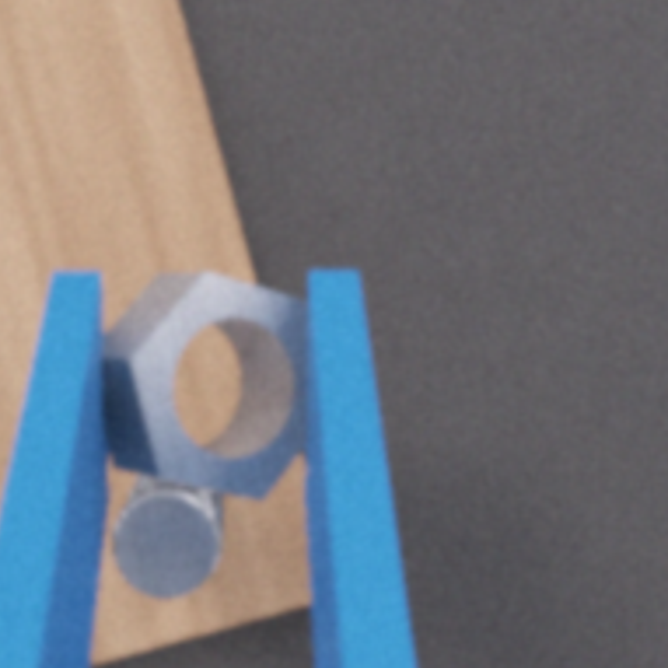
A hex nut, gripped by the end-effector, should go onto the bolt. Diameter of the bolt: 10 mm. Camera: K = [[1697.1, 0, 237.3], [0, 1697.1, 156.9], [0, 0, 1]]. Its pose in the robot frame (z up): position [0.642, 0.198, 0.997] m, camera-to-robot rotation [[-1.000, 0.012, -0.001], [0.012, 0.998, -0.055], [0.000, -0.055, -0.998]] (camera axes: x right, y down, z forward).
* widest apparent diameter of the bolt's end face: 109 px
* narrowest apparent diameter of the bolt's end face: 107 px
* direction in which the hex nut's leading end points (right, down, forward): [-0.50, 0.08, 0.86]
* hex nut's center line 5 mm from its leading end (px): [212, 385]
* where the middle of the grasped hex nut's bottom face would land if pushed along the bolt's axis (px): [187, 371]
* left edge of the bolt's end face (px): [112, 545]

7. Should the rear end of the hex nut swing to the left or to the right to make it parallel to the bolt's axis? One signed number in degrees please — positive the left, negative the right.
30

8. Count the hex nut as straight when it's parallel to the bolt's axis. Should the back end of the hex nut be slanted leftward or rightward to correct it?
It should be slanted leftward.
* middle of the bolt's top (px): [166, 545]
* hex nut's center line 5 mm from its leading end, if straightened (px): [180, 387]
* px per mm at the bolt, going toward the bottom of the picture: 11.4

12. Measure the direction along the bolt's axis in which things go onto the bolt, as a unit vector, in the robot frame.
[0.00, 0.00, -1.00]

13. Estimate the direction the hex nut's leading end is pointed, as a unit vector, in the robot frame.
[0.50, 0.02, -0.87]

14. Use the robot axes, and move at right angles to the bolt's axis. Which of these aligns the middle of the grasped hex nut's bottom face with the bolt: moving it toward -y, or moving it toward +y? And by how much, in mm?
15.3 mm +y
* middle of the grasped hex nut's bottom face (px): [183, 382]
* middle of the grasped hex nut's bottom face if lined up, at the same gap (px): [159, 572]

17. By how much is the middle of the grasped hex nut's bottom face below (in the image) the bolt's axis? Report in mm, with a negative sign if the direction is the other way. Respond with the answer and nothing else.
-15.4
